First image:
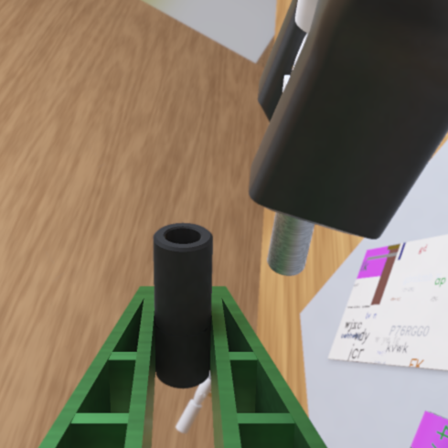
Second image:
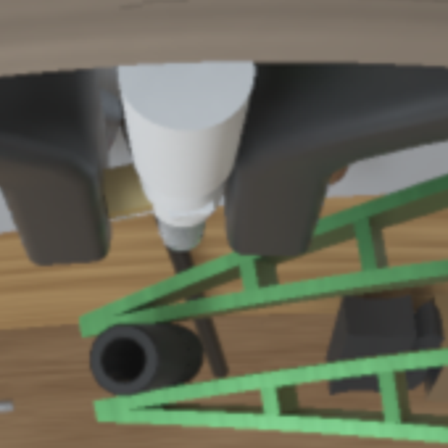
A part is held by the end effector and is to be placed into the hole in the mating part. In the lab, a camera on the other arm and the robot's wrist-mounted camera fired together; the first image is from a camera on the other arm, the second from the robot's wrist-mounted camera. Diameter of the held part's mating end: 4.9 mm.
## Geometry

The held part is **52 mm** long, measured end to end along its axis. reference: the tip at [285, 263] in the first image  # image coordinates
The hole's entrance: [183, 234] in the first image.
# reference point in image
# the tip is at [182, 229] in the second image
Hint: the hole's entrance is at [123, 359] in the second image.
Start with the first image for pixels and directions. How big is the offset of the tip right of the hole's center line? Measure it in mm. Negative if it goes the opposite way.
14

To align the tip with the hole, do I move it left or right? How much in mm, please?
left, 14 mm

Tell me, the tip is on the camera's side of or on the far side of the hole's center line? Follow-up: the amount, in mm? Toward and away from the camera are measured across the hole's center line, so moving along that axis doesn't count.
camera's side, 8 mm

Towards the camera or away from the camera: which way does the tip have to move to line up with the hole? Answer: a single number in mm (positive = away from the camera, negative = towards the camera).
8

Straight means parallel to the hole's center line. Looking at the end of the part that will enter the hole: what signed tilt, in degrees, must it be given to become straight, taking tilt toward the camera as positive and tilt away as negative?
14°

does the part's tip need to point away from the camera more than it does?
no

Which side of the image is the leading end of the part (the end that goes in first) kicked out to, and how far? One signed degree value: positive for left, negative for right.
4°

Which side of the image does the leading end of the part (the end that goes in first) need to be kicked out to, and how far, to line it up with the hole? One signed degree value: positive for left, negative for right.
-4°
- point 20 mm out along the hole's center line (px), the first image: [183, 94]
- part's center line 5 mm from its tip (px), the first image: [291, 233]
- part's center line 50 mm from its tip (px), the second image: [185, 77]
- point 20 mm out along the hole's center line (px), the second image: [63, 366]
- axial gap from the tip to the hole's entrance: 1 mm
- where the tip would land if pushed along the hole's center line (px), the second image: [183, 230]
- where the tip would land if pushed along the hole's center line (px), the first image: [285, 268]
